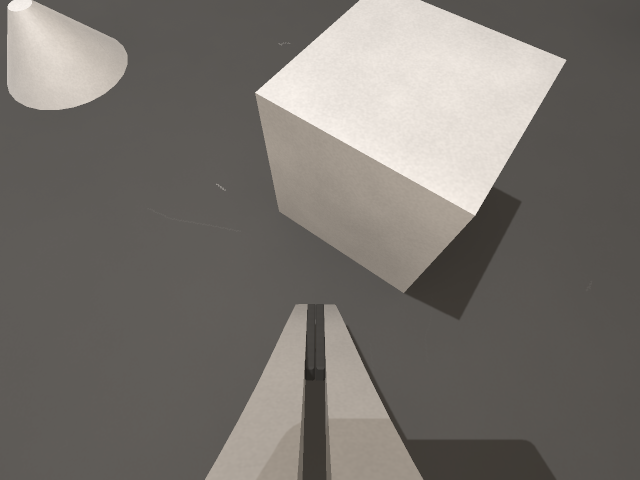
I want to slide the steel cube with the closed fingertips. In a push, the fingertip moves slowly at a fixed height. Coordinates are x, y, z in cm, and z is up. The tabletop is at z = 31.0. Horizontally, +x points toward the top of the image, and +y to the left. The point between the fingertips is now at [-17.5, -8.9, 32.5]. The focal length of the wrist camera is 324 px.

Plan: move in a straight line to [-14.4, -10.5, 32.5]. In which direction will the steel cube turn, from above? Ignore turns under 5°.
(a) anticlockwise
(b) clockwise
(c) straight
c

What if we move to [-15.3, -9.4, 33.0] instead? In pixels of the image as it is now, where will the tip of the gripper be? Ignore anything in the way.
[329, 237]

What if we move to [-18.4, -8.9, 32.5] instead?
[315, 340]
